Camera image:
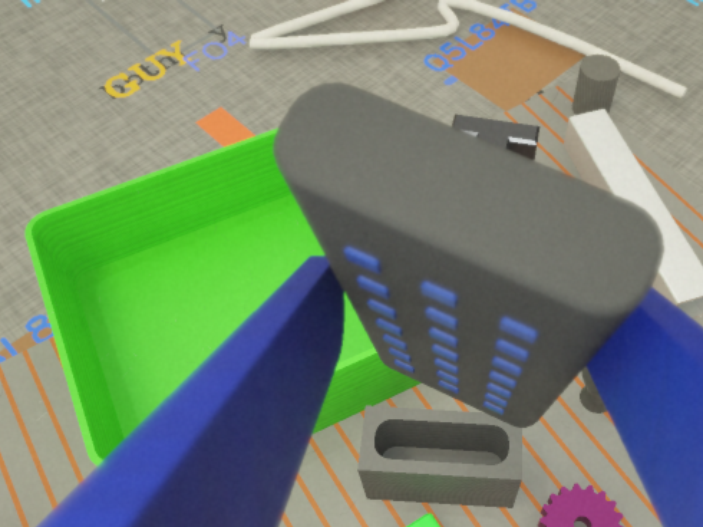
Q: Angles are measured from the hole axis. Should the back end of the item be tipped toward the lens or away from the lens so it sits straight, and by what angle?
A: Away from the lens, 15.8°
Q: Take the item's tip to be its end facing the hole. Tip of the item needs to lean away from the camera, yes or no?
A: No
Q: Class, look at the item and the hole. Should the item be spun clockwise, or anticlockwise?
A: anticlockwise
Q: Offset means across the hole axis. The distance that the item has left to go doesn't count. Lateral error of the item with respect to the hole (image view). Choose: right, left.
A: Right
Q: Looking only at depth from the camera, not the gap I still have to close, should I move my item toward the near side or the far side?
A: Toward the far side.
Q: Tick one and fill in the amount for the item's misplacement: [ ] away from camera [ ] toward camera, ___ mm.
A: Toward camera, 7 mm
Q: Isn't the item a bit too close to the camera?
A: Yes
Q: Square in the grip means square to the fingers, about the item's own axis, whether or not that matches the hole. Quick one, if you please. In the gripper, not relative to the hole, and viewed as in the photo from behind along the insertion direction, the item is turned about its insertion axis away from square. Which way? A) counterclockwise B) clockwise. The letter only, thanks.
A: B
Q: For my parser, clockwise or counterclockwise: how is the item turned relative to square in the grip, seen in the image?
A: clockwise
